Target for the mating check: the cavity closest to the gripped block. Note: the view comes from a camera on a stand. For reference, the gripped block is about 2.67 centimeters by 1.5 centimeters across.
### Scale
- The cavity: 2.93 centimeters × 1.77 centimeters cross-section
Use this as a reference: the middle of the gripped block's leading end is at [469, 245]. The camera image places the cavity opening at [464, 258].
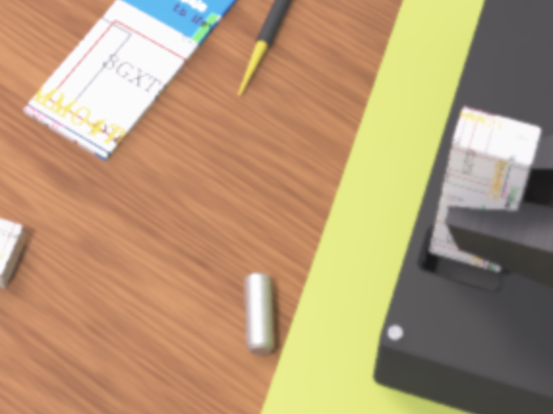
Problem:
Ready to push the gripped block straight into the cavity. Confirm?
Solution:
Yes. It's lined up and straight, so guide it straight in.
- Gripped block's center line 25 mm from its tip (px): [477, 213]
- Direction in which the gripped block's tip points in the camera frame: [0.02, 0.54, 0.84]
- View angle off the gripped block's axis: 28.2°
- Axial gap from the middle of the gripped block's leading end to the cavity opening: 11 mm
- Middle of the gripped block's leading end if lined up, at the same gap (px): [467, 245]
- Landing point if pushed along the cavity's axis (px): [465, 258]
